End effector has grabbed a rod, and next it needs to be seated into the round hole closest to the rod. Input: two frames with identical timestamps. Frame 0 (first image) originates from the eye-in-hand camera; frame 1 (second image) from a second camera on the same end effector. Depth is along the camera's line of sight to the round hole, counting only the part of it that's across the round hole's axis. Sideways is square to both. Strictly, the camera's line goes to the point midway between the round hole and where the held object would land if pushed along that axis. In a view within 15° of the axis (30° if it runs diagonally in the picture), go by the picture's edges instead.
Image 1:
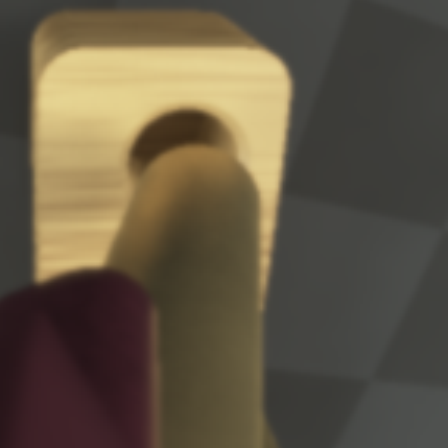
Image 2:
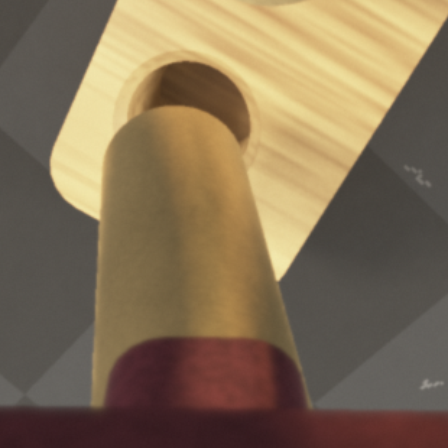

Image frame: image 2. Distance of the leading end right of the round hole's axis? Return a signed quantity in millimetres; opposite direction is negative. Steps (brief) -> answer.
Leading end at (173, 173), round hole at (186, 128)
Gap along the axis ≈ 20.7 mm
Pushed straight in, it lands at (196, 141)
Its miss has a component of 10.2 px right
Scale that way ≈ 5.66 px/mm
Offset = 10.2 / 5.66 = 1.8 mm
Final answer: 1.8

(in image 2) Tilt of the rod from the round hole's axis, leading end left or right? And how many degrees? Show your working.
Leading end at (173, 173)
30 mm back along its center line: (186, 287)
If it were straight, that would be at (124, 241)
The difference has a component of 58.1 px right
At about 8.22 px/mm, that's 58.1 / 8.22 = 7.1 mm
Its back end leans asin(7.1 / 30) = 14° that way, so its leading end points left
Final answer: left, 14°

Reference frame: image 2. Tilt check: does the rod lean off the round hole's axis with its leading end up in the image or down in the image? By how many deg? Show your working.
Leading end at (173, 173)
30 mm back along its center line: (186, 287)
If it were straight, that would be at (124, 241)
The difference has a component of 46.1 px down in the image
At about 7.79 px/mm, that's 46.1 / 7.79 = 5.9 mm
Its back end leans asin(5.9 / 30) = 11° that way, so its leading end points up in the image
Final answer: up, 11°

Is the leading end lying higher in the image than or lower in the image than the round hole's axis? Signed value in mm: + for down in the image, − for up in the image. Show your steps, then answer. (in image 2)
Leading end at (173, 173), round hole at (186, 128)
Gap along the axis ≈ 20.7 mm
Pushed straight in, it lands at (196, 141)
Its miss has a component of 12.7 px down in the image
Scale that way ≈ 5.72 px/mm
Offset = 12.7 / 5.72 = 2.2 mm
Final answer: 2.2
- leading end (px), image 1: (197, 207)
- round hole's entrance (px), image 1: (185, 166)
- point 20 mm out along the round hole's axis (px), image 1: (210, 210)
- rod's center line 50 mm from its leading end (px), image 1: (163, 370)
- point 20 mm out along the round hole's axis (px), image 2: (162, 157)
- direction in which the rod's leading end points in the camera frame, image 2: [-0.08, -0.59, 0.80]
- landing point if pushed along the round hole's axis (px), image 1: (172, 160)

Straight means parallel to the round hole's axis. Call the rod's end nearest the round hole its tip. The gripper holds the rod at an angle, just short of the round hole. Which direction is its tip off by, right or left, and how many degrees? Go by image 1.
Right, 13 degrees

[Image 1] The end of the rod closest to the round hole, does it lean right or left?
It leans right.
